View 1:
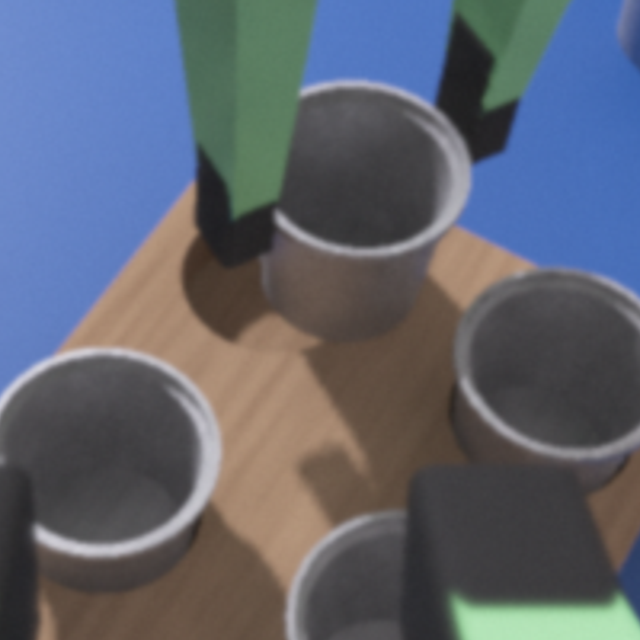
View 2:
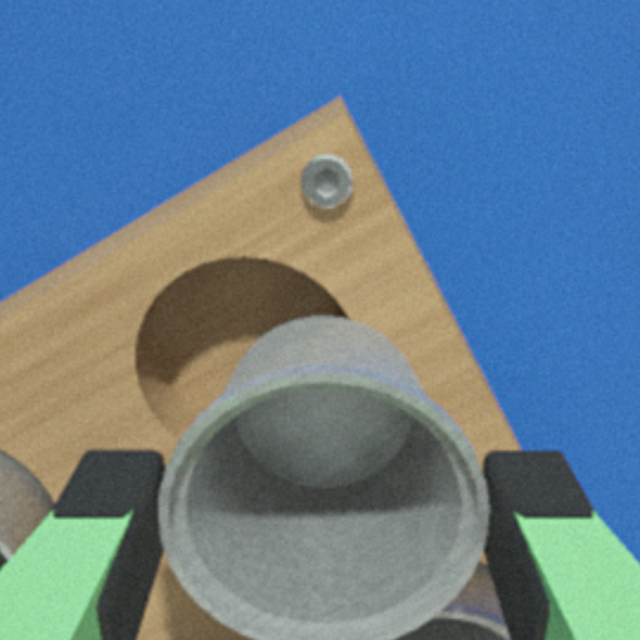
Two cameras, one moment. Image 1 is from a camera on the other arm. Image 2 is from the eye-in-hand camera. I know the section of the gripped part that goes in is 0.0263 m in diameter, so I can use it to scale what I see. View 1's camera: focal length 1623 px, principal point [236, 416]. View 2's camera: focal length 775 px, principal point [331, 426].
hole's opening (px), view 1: [271, 276]
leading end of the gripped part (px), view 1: [340, 277]
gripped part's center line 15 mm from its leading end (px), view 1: [349, 222]
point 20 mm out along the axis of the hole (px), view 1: [279, 203]
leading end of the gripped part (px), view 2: [323, 408]
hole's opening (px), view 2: [248, 368]
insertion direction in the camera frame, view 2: [-0.01, -0.46, 0.89]
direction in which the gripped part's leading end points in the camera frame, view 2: [-0.01, -0.44, 0.90]
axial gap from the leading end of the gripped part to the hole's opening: 0.4 mm
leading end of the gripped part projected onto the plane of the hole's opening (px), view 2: [323, 406]
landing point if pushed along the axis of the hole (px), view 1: [340, 278]

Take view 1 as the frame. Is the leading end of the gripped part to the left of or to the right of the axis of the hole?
right

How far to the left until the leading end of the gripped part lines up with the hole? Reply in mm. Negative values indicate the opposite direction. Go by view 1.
11.5

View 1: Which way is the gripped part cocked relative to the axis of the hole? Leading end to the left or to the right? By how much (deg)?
0°

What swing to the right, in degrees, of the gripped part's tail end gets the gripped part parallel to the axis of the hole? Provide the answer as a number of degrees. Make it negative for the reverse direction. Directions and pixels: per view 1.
0

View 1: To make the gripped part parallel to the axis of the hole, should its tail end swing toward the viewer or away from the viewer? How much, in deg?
1° toward

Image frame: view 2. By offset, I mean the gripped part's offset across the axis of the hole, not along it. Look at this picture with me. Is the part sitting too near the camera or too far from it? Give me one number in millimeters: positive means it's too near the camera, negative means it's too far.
-4.5 mm

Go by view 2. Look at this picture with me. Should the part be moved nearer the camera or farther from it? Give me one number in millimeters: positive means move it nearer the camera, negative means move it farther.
+4.5 mm
